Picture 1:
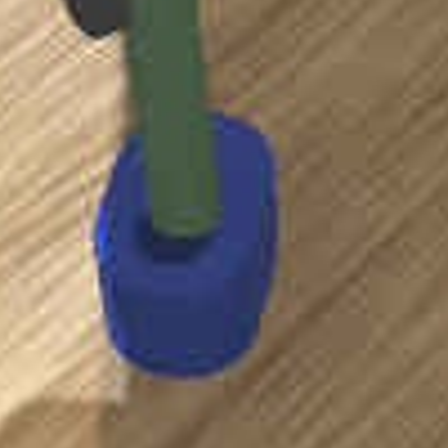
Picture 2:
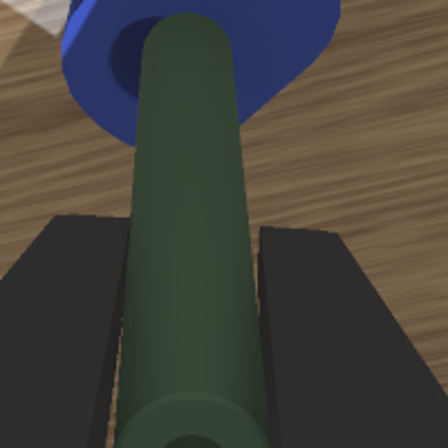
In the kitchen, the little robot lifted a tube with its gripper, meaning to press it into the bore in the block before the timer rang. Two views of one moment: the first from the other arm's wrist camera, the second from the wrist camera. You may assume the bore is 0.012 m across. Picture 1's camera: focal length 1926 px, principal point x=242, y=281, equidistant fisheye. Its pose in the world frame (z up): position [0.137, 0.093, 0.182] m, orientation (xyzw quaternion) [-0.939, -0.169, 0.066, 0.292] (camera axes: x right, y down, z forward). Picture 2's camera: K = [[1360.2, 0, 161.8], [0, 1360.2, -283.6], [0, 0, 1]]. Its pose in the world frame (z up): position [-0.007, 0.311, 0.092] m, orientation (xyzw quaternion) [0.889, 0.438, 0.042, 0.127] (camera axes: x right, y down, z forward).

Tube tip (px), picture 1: x=186, y=212
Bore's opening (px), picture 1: x=171, y=232
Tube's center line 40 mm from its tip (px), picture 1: x=159, y=18
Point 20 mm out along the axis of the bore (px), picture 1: x=163, y=152
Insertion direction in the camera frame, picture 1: [0.03, 0.57, 0.82]
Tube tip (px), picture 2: x=187, y=55
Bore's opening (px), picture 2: x=158, y=62
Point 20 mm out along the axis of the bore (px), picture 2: x=151, y=154
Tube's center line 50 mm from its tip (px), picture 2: x=189, y=274
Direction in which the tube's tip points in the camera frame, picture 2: [0.01, -0.13, 0.99]
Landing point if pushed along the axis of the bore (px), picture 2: x=187, y=52
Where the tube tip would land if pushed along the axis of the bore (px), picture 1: x=186, y=216
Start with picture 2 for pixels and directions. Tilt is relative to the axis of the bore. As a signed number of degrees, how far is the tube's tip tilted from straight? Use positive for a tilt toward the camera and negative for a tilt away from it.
-7.6°
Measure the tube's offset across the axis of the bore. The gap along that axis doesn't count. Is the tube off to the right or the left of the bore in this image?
The right
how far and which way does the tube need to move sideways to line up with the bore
3.5 mm left
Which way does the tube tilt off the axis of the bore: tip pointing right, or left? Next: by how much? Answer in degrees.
Left, 1.0°
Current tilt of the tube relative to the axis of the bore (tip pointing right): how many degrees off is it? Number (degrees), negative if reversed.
-1.0
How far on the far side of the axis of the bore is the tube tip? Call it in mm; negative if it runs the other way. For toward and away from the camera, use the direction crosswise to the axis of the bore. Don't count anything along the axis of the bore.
-1.7
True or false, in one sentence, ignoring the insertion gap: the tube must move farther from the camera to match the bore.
True, it must move farther from the camera.
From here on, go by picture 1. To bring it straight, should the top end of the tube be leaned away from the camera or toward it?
Lean it 7.4 degrees toward the camera.
